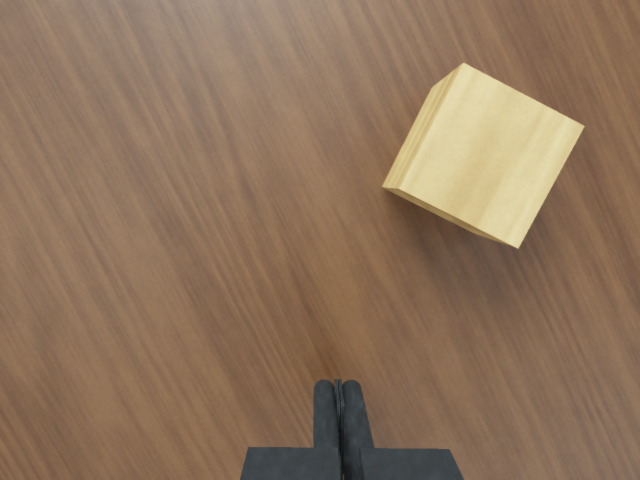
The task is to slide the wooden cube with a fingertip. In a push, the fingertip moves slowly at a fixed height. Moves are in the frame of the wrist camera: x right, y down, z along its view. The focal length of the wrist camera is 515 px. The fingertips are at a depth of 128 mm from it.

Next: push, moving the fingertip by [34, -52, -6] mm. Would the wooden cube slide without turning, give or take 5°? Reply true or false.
false

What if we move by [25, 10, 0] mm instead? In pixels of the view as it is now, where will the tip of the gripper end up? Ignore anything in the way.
[438, 451]
